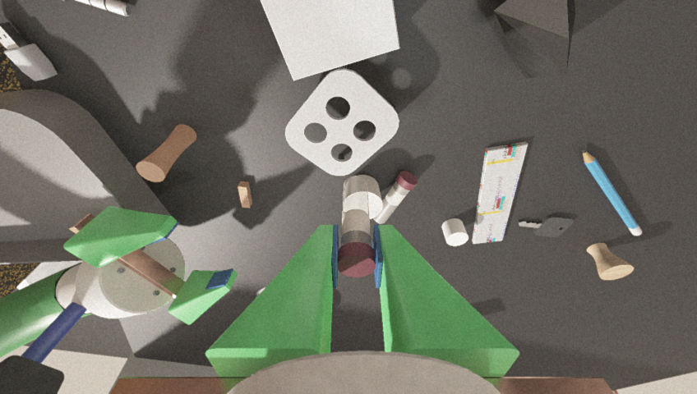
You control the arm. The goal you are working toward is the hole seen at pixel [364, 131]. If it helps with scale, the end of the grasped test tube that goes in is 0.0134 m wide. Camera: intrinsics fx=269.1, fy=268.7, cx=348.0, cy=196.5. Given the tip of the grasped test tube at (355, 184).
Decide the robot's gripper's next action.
Shift the grasped test tube 6.5 mm right and 10.5 mm to the near side. Then push it straight in.
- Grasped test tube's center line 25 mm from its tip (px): (355, 216)
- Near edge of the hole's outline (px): (364, 120)
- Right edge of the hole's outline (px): (376, 130)
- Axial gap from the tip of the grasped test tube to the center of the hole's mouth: 40.9 mm
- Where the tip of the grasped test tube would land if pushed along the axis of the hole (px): (355, 145)
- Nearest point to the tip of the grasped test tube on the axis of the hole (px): (366, 168)
